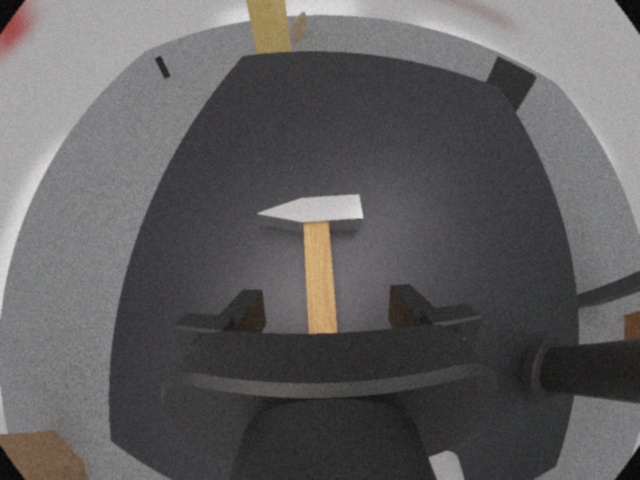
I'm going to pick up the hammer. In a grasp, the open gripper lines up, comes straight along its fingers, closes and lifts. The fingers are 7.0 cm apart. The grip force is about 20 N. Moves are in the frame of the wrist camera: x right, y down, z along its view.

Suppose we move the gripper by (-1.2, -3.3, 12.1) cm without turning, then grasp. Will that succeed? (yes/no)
yes

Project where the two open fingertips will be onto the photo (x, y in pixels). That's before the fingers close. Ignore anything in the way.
(279, 244) and (345, 242)
